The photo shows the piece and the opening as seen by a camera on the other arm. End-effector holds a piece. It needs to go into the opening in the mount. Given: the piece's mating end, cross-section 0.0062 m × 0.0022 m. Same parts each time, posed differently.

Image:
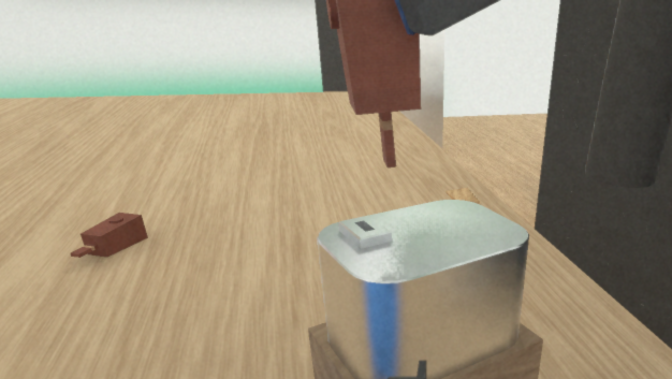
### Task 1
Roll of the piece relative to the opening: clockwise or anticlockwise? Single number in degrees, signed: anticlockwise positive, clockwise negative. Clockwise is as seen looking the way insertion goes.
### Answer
-19
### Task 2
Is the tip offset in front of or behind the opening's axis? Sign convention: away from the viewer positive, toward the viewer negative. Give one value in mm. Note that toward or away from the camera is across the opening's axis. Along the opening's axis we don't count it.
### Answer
0.8

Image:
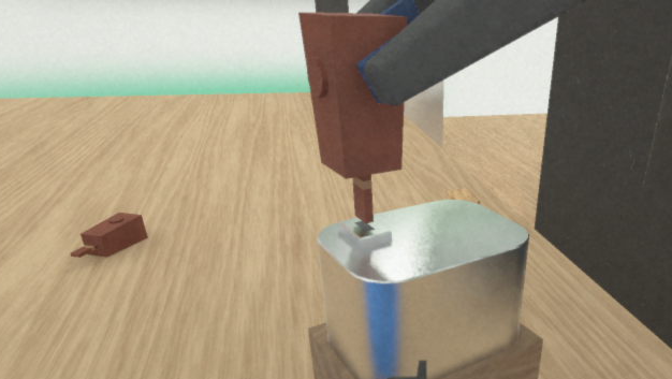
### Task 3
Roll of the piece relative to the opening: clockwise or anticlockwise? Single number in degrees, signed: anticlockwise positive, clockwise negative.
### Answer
0
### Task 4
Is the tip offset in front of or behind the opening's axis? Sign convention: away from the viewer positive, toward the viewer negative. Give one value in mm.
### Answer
0.0
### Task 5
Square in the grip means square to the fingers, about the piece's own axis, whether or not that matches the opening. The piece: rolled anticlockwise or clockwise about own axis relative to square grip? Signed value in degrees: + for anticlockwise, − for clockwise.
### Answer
0
